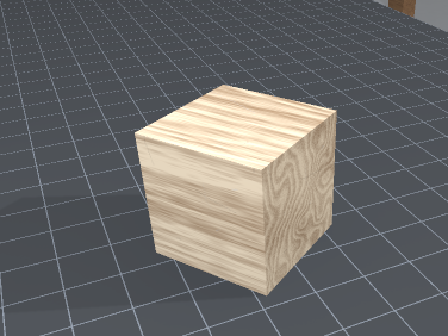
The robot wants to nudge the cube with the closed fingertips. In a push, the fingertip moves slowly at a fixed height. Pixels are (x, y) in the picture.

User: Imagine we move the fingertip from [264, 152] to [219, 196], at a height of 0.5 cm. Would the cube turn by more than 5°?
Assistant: Yes.
